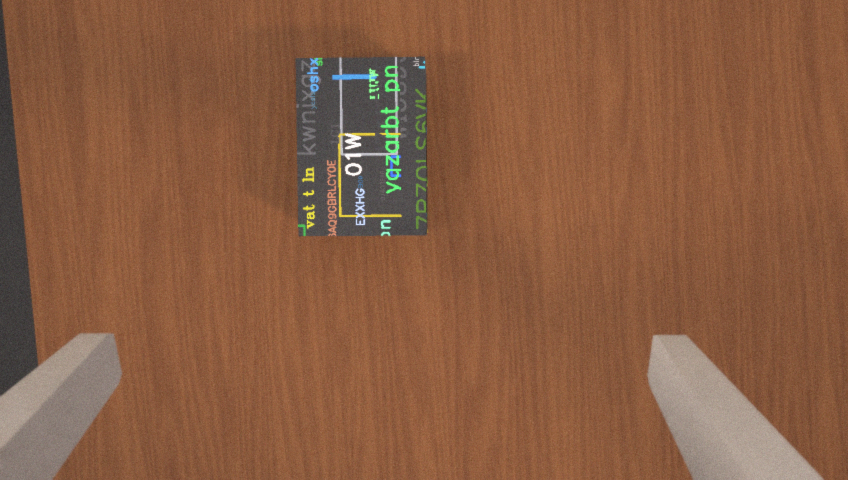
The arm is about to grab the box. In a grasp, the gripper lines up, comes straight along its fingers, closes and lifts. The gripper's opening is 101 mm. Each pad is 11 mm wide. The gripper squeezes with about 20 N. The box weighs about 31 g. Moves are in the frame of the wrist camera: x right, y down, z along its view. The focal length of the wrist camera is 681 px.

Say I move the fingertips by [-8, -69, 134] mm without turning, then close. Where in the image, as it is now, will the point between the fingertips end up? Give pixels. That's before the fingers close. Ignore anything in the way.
[382, 118]

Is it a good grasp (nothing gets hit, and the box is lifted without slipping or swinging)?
Yes
